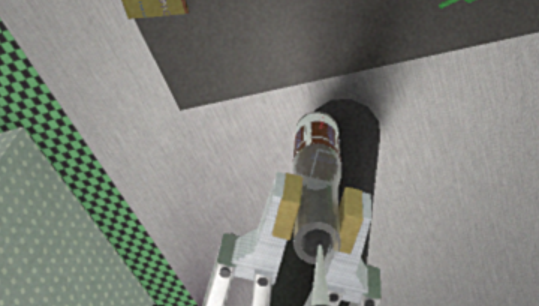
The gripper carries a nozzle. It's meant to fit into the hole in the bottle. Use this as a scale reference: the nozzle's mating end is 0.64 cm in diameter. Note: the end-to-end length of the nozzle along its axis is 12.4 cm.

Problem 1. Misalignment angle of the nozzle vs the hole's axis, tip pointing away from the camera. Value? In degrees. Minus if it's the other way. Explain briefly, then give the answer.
Tip at (319, 247)
30 mm back along its center line: (320, 292)
If it were straight, that would be at (320, 292)
The difference has a component of 0.0 px farther from the camera
At about 2.8 px/mm, that's 0.0 / 2.8 = 0.0 mm
Its tail end leans asin(0.0 / 30) = 0° that way
So: 0
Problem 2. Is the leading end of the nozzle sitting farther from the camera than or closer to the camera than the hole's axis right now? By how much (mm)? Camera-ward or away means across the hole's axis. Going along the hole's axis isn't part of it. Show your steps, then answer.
Tip at (319, 247), hole at (317, 243)
Gap along the axis ≈ 5.9 mm
Pushed straight in, it lands at (319, 239)
Its miss has a component of 4.4 px closer to the camera
Scale that way ≈ 2.56 px/mm
Offset = 4.4 / 2.56 = 1.7 mm
So: 1.7 mm closer
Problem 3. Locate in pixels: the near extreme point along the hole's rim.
(317, 228)
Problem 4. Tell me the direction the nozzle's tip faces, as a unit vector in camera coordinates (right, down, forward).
[0.00, -0.55, 0.84]
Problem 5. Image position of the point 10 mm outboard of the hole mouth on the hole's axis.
(317, 257)
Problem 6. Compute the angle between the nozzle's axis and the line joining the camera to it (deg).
28
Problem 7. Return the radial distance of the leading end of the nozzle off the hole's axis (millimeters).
1.9
